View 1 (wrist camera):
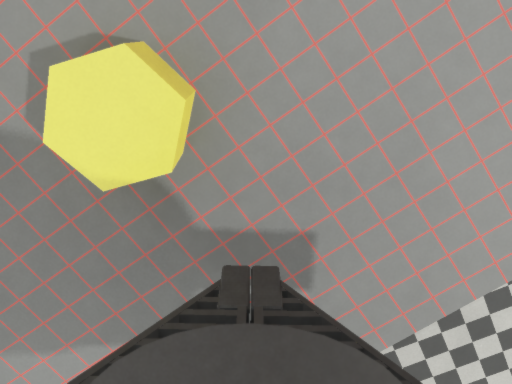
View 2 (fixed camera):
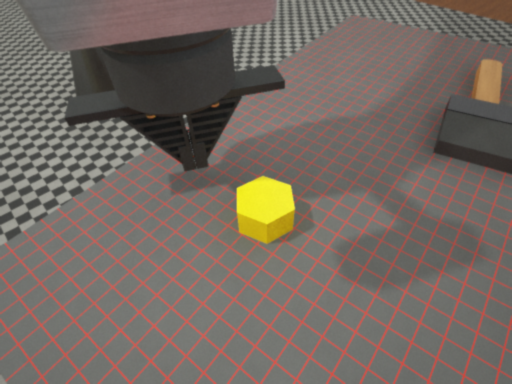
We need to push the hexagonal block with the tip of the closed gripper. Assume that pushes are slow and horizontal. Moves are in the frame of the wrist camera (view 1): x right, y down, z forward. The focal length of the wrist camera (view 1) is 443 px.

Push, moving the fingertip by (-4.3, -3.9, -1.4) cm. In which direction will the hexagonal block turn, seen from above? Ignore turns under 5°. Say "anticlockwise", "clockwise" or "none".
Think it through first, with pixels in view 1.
The push goes from (250, 291) to (92, 160).
In view 1, it goes mostly left.
The center of mass is at (123, 114). Projected to the push's height, it's at (118, 118).
The push's line passes below the center of mass.
Pushing left, below the center of mass, turns it clockwise.
Answer: clockwise
